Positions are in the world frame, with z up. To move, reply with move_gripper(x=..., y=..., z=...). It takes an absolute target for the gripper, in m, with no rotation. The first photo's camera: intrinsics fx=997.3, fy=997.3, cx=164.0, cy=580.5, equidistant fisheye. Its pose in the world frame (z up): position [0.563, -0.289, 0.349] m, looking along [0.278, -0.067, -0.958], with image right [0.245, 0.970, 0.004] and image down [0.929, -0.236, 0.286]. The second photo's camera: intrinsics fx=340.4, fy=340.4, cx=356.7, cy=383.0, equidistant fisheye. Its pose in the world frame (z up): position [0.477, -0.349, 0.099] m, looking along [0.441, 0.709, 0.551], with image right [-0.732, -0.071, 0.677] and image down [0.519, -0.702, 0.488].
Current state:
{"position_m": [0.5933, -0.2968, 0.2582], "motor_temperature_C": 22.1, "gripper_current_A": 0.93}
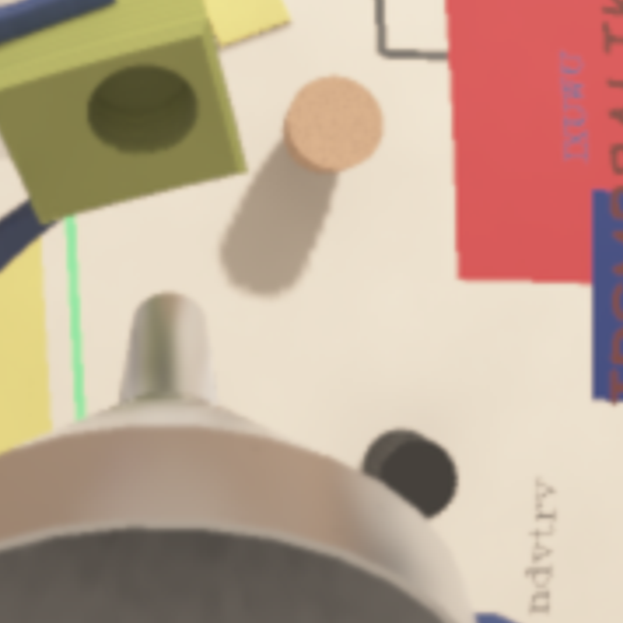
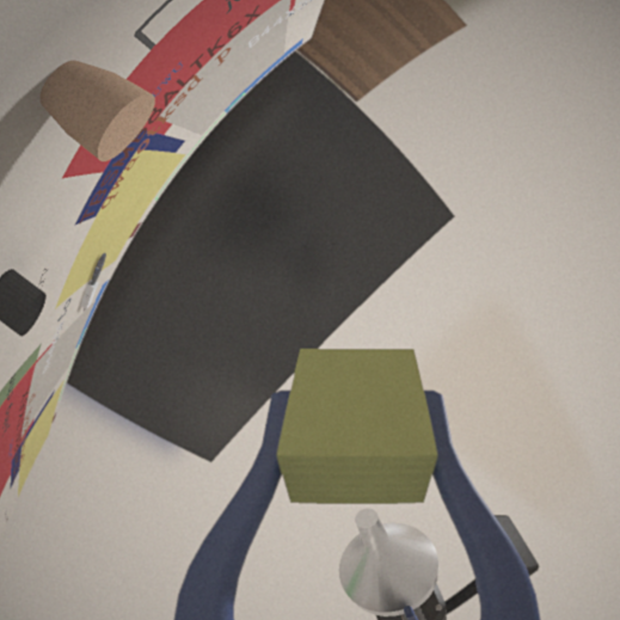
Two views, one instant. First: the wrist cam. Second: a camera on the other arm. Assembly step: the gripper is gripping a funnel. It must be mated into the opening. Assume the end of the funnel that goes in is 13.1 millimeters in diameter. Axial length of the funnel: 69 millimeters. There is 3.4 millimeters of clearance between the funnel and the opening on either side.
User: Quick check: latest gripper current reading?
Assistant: 0.93 A

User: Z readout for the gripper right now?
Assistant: 0.2582 m

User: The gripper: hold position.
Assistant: move_gripper(x=0.5933, y=-0.2968, z=0.2582)

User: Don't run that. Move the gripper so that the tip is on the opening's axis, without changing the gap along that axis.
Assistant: move_gripper(x=0.5940, y=-0.2970, z=0.2575)
